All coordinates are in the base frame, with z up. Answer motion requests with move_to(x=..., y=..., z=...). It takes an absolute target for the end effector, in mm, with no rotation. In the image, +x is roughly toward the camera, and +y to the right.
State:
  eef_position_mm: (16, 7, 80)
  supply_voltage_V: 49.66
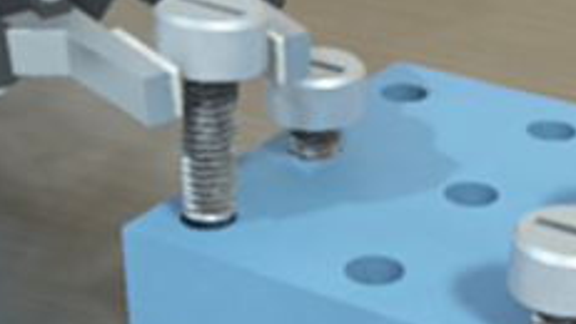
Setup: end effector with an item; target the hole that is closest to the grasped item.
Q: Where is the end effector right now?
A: (16, 7, 80)
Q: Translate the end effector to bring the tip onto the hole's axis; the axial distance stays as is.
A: move_to(x=16, y=7, z=80)
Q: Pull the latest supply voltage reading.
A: 49.66 V
